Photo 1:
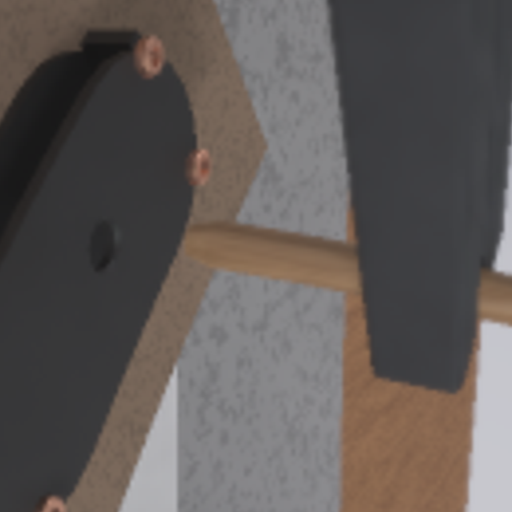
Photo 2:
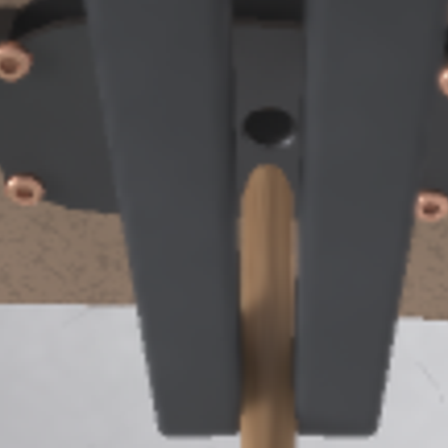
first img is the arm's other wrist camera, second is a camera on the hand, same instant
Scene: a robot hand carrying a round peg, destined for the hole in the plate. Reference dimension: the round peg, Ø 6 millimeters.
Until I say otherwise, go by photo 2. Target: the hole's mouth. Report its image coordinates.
[269, 129]

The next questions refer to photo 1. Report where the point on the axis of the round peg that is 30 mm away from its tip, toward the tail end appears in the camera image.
[429, 283]

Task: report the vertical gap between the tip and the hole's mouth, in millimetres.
14 mm

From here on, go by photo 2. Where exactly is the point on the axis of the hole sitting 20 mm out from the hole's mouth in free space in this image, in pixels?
[269, 226]

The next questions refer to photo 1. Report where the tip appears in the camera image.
[190, 239]

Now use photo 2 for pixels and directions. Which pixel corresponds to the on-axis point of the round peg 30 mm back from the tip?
[268, 374]

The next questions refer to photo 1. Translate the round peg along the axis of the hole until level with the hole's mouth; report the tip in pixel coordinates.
[94, 232]

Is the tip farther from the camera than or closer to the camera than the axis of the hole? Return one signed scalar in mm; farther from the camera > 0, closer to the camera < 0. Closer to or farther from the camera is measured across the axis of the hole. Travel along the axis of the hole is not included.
-3

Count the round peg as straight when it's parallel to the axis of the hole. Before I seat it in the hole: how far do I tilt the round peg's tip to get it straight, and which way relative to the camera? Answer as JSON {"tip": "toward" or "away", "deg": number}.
{"tip": "away", "deg": 7.2}

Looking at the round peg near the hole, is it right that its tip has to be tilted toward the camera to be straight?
No

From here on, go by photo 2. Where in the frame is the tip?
[268, 175]

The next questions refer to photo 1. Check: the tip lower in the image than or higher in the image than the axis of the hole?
Higher

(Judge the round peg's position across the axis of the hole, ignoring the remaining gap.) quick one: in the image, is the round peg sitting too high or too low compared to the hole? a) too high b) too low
a

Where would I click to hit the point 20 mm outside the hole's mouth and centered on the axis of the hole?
[243, 257]

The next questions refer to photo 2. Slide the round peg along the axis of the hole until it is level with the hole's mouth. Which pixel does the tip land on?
[268, 110]

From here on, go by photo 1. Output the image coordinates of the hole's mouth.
[105, 245]

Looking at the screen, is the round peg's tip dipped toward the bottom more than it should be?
No

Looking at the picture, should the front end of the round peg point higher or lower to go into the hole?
lower

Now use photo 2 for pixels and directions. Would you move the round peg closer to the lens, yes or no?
No
